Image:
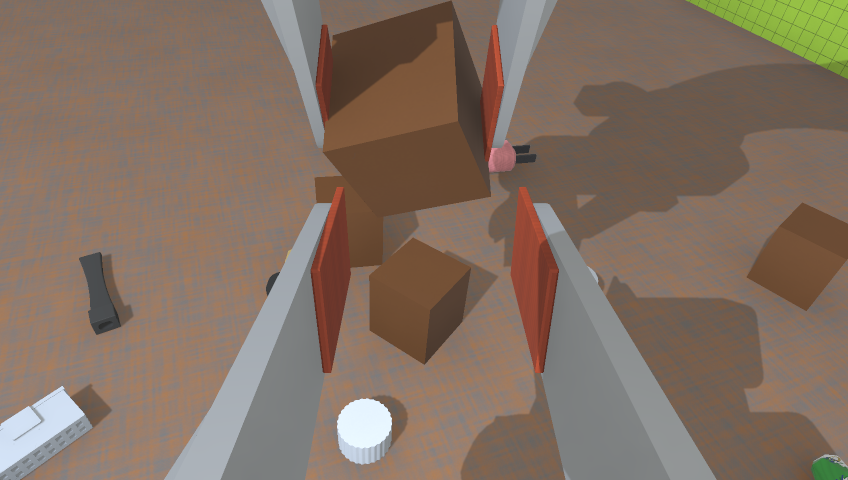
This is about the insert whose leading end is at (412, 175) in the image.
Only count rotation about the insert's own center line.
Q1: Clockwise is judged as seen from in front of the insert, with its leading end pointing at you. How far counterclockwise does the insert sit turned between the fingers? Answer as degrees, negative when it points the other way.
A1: 20
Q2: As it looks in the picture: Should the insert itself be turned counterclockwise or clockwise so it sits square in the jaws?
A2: Clockwise
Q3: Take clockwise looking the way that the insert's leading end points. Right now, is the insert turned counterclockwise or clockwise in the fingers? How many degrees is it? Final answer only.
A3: 20° clockwise
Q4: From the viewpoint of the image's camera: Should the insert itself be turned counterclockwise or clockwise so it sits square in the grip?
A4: Clockwise
